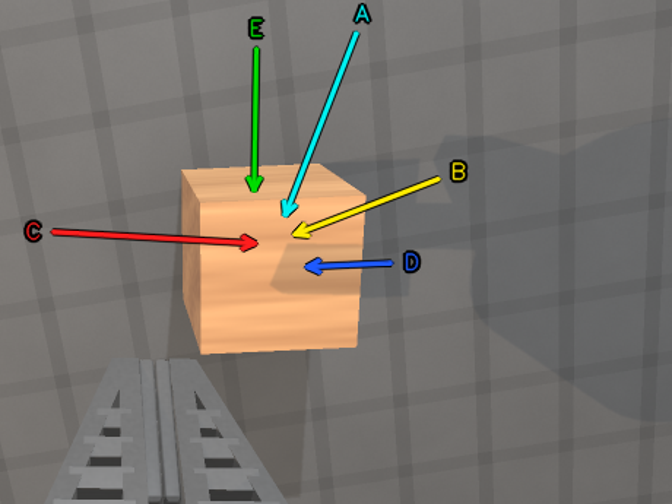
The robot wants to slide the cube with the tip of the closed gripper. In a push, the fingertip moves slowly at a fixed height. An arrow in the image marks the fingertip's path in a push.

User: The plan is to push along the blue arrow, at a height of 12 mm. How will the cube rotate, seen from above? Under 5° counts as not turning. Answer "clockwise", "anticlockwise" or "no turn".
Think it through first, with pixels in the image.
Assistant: The push goes from (390, 263) to (307, 266).
In the image, it goes mostly left.
The center of mass is at (263, 253). Projected to the push's height, it's at (256, 242).
The push's line passes below the center of mass.
Pushing left, below the center of mass, turns it clockwise.
Answer: clockwise
